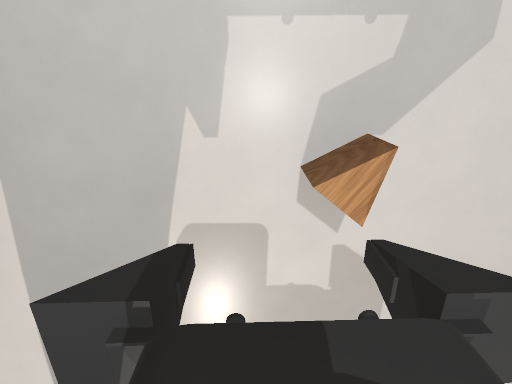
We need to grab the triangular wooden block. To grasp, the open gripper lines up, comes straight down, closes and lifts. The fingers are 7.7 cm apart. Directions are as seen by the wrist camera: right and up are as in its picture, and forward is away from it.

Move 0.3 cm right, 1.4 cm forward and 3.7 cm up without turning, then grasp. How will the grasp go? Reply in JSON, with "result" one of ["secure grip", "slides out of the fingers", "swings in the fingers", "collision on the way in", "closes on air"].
{"result": "collision on the way in"}
